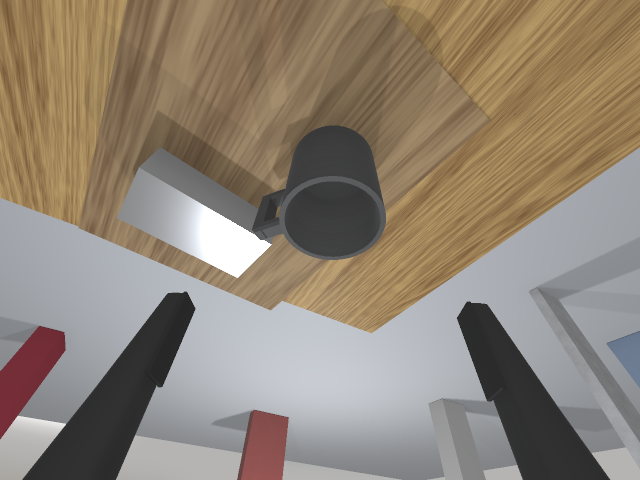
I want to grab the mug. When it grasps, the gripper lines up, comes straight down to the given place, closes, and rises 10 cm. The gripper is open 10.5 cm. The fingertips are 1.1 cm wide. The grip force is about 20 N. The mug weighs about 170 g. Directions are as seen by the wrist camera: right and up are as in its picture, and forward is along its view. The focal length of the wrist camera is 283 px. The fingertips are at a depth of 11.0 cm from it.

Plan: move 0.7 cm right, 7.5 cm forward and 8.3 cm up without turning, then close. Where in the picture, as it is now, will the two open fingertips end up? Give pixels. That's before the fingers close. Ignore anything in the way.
(253, 149) and (413, 153)

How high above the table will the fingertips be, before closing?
4.8 cm

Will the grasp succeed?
No
